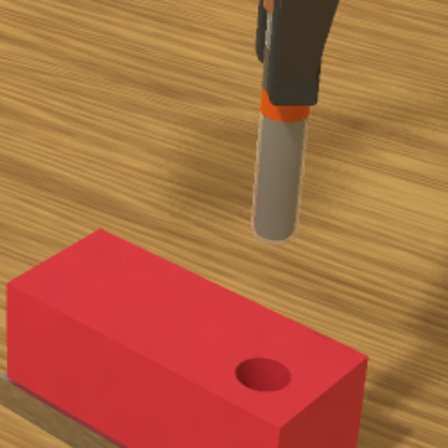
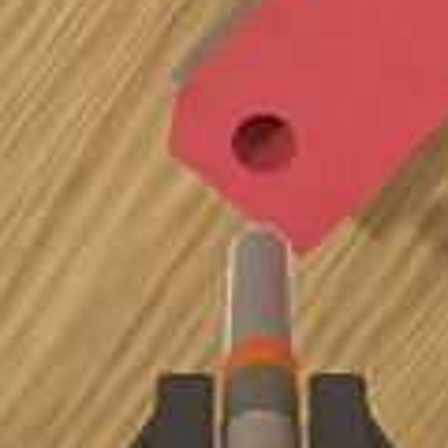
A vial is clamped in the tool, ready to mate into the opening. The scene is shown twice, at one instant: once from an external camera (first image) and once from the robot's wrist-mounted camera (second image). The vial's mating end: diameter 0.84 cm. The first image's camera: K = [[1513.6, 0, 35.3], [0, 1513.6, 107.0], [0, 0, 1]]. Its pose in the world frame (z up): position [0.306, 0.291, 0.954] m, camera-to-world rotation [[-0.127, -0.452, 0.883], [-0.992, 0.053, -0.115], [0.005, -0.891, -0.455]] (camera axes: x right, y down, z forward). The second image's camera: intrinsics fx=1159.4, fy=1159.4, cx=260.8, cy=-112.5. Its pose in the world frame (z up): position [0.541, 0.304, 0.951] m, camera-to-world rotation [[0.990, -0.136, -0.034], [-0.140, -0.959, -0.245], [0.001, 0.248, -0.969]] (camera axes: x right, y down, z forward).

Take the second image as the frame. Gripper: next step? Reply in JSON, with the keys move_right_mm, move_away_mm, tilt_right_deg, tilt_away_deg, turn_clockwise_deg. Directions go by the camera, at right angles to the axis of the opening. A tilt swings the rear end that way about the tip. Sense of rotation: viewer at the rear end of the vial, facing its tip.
{"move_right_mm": 0.6, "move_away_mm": 0.5, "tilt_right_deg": 0, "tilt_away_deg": 0, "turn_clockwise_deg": 0}
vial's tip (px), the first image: (273, 235)
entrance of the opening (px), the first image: (263, 374)
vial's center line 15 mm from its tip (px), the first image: (280, 161)
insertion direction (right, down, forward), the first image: [-0.01, 0.89, 0.45]
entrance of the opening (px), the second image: (264, 144)
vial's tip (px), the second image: (260, 247)
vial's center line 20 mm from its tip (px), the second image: (260, 340)
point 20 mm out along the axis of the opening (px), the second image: (264, 207)
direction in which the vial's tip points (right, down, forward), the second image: [0.00, -0.25, 0.97]
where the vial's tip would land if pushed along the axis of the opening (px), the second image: (260, 141)
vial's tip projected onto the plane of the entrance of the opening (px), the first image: (260, 376)
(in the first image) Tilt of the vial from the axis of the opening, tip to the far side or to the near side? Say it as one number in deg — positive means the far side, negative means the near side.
0
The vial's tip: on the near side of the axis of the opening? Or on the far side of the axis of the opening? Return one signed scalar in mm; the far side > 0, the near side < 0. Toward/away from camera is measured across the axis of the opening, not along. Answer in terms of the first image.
-0.7
